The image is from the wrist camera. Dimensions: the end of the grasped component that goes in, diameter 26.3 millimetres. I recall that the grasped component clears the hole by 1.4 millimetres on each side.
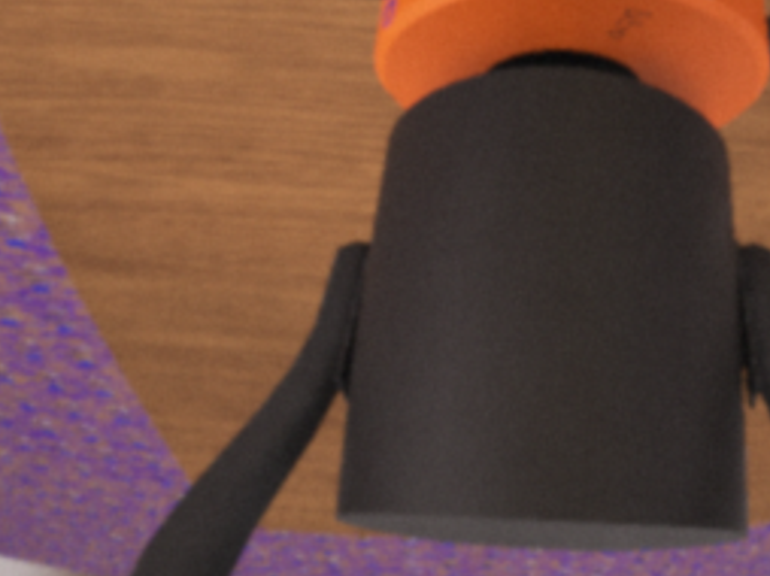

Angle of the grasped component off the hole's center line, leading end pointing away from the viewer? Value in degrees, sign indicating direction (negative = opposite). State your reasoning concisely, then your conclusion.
If it were straight, the grasped component would be seen about 64° from end-on
It's seen about 54° from end-on
Its tail end leans 64 - 54 = 10° toward the viewer, so its leading end points away from the viewer
=> +10

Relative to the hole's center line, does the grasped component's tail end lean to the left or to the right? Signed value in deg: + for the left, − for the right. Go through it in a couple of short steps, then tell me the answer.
Leading end at (561, 96)
50 mm back along its center line: (548, 368)
If it were straight, that would be at (555, 379)
The difference has a component of 7.0 px to the left
At about 6.42 px/mm, that's 7.0 / 6.42 = 1.1 mm
Its tail end leans asin(1.1 / 50) = 1° that way, so its leading end points to the right
=> +1
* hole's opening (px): (561, 87)
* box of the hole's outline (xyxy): [482, 48, 641, 119]
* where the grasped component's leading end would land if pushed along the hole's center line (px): (561, 88)
